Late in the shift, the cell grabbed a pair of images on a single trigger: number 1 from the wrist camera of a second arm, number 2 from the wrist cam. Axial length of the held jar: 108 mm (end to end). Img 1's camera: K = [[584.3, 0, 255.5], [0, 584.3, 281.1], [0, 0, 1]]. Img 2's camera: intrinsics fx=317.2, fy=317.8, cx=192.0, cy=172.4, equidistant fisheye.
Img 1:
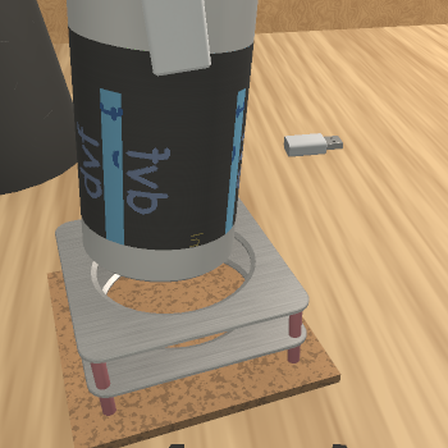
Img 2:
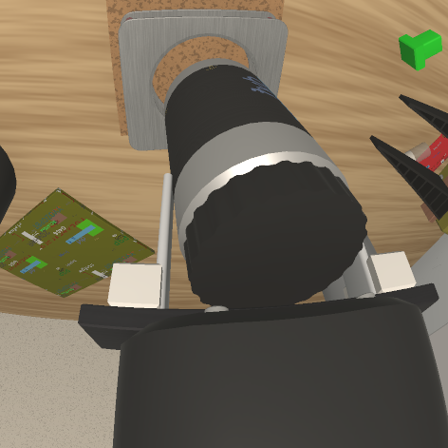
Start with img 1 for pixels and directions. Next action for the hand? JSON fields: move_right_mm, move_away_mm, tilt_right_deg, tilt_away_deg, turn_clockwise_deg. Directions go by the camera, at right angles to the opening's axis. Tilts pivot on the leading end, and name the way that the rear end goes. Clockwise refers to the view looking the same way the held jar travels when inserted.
{"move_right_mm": 4.9, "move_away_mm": 4.0, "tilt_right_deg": -7, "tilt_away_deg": -2, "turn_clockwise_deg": 0}
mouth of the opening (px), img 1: (174, 261)
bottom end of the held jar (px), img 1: (159, 243)
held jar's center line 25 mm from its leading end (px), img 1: (160, 183)
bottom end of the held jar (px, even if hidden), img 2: (215, 106)
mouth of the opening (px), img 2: (206, 87)
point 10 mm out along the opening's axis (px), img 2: (209, 96)
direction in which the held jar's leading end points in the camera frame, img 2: [-0.12, -0.57, 0.81]
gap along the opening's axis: 12.3 mm
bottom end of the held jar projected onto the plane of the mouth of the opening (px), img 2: (211, 96)
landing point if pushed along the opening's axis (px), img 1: (162, 269)
